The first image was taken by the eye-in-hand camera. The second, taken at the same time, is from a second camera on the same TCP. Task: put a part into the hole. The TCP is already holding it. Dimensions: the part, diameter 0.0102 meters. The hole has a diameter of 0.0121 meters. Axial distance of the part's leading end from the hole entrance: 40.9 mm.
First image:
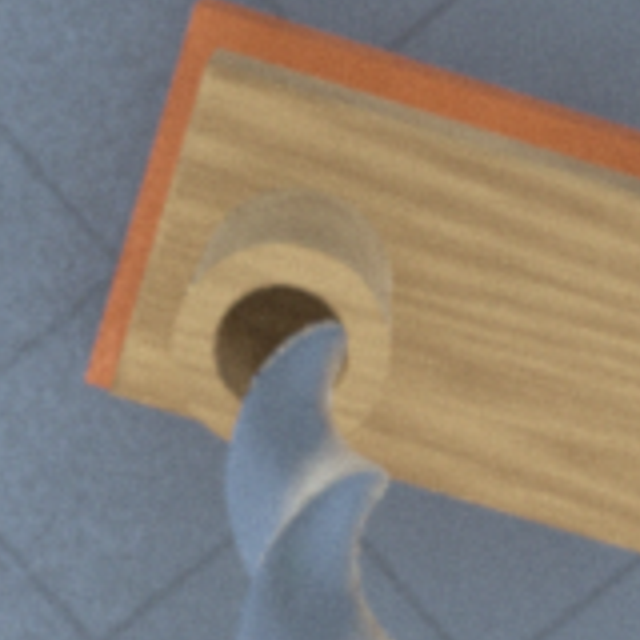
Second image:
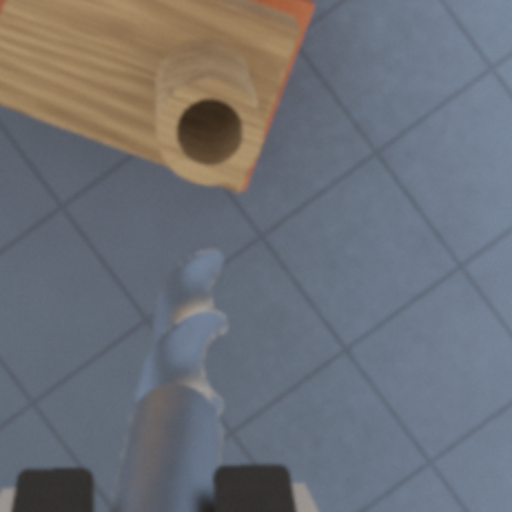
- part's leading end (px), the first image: (295, 377)
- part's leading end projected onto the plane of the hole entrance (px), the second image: (189, 176)
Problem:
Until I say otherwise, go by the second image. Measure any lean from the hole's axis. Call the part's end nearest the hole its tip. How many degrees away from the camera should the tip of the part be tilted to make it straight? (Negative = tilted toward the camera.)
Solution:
-7°
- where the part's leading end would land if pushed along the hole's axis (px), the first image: (316, 258)
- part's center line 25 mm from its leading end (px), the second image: (188, 339)
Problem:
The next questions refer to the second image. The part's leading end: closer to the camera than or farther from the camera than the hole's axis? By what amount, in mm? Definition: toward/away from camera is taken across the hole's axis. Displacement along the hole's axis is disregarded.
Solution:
8 mm farther
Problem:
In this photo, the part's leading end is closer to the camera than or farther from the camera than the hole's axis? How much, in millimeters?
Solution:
8 mm farther
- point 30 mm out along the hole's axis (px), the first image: (260, 447)
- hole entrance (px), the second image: (209, 131)
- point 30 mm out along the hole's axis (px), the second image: (218, 194)
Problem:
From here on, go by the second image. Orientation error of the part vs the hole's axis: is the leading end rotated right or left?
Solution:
right
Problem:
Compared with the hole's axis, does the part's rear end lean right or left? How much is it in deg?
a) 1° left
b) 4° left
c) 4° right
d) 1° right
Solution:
b
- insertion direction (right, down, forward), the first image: [-0.01, -0.21, 0.98]
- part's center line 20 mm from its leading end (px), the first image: (308, 493)
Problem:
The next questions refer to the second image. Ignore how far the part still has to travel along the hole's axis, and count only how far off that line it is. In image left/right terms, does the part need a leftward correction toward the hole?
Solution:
No
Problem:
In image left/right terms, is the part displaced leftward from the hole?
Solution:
Yes
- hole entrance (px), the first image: (280, 350)
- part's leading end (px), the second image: (197, 276)
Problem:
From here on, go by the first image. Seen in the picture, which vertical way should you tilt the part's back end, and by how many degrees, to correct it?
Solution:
Up, 6°
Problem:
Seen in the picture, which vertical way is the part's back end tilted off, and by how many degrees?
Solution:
Down, 6°
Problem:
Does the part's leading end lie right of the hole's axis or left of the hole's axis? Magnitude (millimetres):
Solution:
3 mm right
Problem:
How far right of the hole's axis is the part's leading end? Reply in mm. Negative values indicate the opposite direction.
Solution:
3
